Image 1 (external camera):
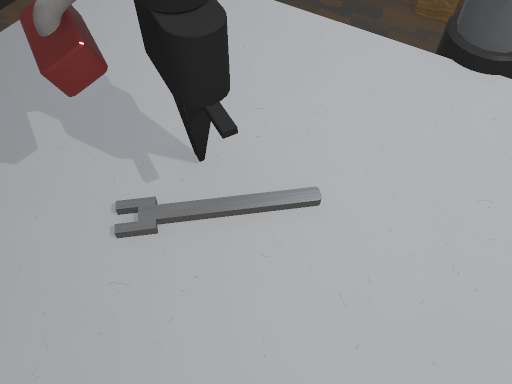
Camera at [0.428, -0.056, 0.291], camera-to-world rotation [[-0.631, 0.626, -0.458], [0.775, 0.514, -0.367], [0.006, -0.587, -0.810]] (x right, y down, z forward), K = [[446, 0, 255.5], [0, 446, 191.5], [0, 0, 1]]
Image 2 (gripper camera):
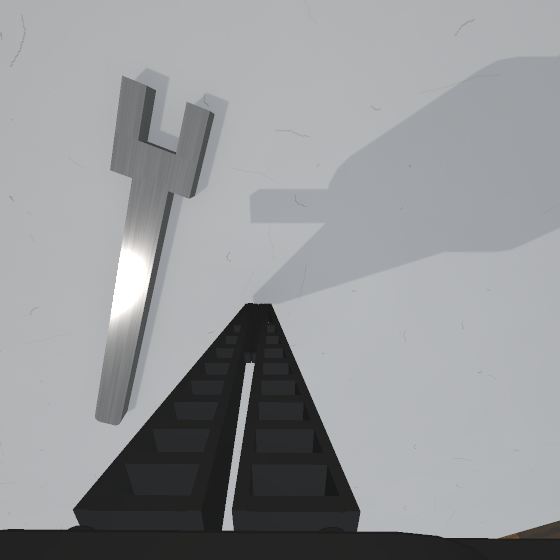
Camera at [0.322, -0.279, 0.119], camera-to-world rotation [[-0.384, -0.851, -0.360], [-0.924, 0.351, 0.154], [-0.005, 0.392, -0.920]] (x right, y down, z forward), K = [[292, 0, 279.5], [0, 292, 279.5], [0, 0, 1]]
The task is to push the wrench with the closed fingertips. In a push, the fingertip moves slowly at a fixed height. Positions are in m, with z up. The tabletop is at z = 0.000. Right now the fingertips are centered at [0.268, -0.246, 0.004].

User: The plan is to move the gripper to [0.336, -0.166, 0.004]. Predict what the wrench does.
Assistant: It slides, and turns counterclockwise by about 25° (seen from above).
